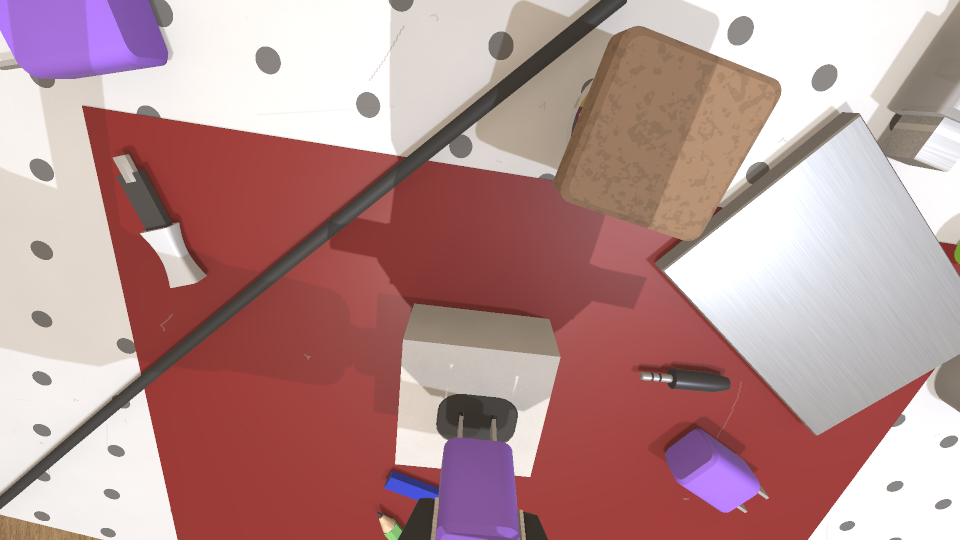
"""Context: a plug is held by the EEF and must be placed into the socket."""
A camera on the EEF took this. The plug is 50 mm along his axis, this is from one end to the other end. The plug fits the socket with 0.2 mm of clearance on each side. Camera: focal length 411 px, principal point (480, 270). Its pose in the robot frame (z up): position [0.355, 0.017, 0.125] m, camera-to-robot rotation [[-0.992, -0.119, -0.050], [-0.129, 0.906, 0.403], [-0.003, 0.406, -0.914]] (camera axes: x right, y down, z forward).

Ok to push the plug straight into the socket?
Yes. It's lined up and straight, so slide it straight in.
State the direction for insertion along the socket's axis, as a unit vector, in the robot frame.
[0.00, 0.00, -1.00]
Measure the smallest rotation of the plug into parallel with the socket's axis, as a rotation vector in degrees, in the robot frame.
[0, 0, 0]
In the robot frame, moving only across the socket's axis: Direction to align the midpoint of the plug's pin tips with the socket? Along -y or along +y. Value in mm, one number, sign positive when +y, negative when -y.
-0.1
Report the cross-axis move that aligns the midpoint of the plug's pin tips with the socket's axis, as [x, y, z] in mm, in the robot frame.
[0.0, -0.1, 0.0]
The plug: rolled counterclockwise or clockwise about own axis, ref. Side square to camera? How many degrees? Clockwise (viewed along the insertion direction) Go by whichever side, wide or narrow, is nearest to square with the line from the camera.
7° clockwise
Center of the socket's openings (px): (476, 420)
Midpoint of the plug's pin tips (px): (476, 422)
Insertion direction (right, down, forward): [0.00, -0.41, 0.91]
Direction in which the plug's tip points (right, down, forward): [0.00, -0.41, 0.91]
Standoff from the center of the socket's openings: 0.9 mm
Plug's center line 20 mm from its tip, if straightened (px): (476, 465)
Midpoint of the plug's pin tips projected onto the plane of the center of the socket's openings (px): (476, 421)
